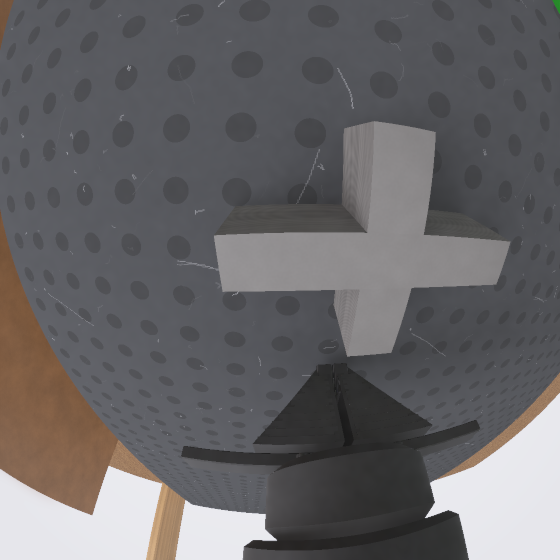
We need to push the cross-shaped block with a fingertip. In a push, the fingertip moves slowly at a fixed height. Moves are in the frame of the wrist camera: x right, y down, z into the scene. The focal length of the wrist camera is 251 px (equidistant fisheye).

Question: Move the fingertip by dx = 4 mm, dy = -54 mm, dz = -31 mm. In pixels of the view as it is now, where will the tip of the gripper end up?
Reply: [359, 266]

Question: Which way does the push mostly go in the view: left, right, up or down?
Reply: up

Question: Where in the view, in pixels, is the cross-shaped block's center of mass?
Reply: [374, 241]

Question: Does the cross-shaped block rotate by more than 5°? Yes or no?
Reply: No
